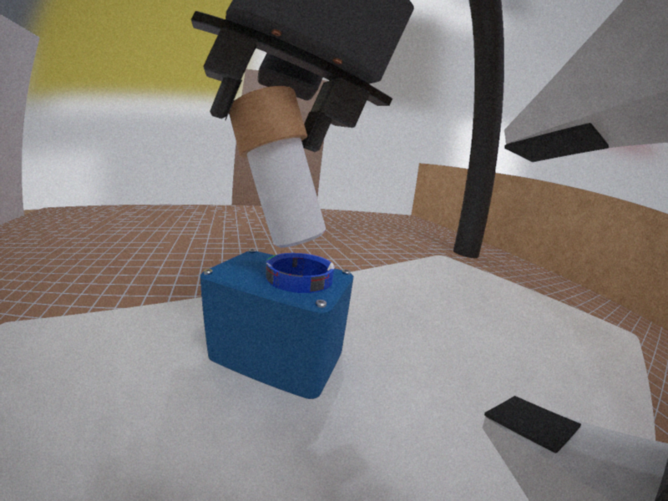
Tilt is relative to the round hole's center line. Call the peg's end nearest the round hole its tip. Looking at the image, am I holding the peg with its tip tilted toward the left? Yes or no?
No
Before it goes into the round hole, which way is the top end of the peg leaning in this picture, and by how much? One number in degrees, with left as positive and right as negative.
22°
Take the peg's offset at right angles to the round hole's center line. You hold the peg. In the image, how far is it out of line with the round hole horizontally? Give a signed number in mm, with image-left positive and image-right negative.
+1.1 mm
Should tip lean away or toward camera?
away
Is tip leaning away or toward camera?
toward
